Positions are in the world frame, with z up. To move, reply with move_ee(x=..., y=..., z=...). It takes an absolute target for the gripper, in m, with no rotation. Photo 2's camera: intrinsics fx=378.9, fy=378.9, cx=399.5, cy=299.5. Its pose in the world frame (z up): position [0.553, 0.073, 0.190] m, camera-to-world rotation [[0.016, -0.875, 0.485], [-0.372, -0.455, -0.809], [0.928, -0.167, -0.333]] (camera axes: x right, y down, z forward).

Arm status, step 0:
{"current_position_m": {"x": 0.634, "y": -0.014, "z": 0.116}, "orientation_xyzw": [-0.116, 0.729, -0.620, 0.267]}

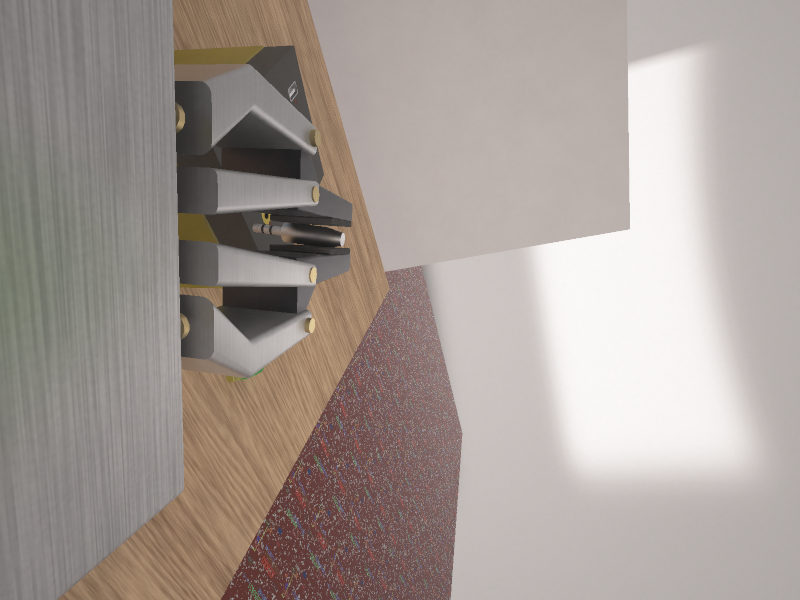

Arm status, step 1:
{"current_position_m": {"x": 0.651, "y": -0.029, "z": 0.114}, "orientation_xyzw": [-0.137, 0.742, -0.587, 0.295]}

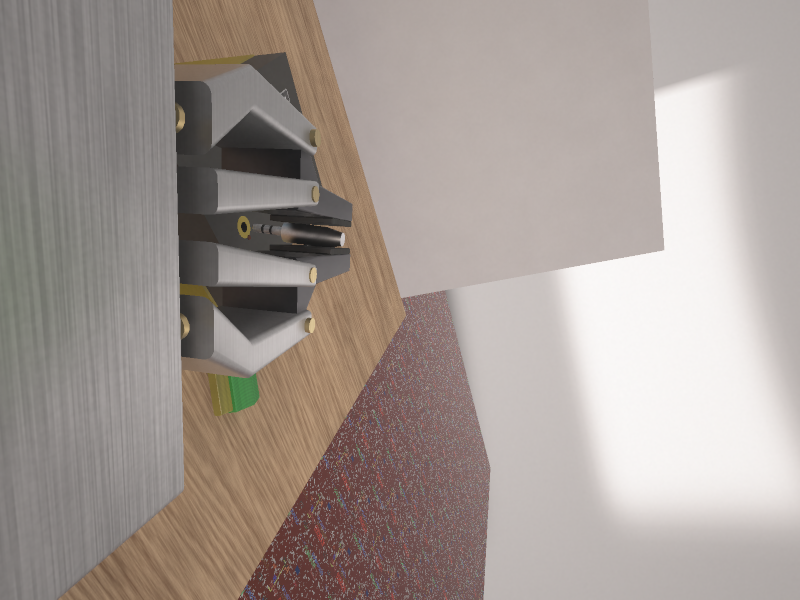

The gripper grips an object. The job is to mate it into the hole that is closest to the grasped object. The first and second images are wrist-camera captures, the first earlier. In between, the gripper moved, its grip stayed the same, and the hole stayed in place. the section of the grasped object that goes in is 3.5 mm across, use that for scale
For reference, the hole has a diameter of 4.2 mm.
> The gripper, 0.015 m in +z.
move_ee(x=0.651, y=-0.029, z=0.129)
